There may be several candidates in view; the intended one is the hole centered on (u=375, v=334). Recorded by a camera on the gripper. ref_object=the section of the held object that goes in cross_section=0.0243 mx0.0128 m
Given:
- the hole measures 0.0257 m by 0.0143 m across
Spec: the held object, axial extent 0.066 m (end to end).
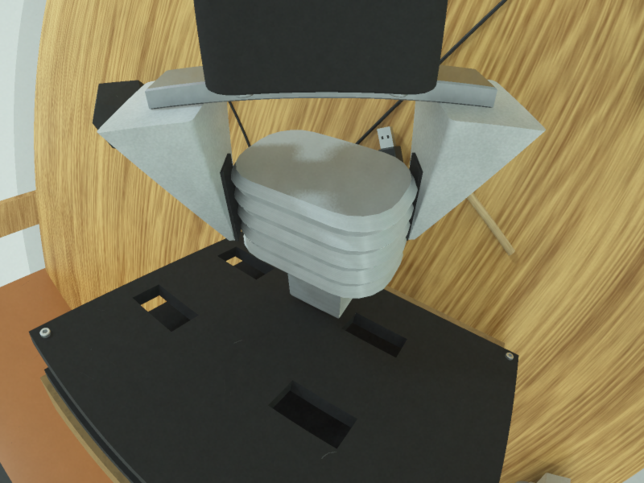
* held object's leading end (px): (321, 296)
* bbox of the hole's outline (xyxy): [341, 312, 407, 357]
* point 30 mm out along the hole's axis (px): (398, 276)
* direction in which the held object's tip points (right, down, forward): [0.00, 0.70, 0.71]
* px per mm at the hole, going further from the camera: 1.5
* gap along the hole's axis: 5 mm
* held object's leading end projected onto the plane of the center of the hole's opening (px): (319, 306)
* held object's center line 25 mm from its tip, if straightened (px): (335, 247)
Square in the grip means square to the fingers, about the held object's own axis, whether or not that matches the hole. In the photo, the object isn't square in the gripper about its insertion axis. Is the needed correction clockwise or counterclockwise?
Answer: Counterclockwise
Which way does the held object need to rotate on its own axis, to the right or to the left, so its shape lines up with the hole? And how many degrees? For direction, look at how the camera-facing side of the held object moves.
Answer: 2° left
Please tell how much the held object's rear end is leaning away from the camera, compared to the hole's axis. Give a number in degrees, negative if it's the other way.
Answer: -20
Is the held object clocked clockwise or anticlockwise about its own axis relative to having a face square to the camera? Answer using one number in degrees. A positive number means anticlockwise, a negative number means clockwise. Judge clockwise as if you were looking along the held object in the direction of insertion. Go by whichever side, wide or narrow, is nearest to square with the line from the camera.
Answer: -31
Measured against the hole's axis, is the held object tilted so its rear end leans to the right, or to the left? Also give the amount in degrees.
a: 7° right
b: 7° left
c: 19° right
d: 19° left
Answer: b
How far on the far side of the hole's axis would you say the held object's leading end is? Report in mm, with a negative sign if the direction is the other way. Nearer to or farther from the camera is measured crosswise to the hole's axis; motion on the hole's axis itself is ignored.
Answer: 6
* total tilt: 21°
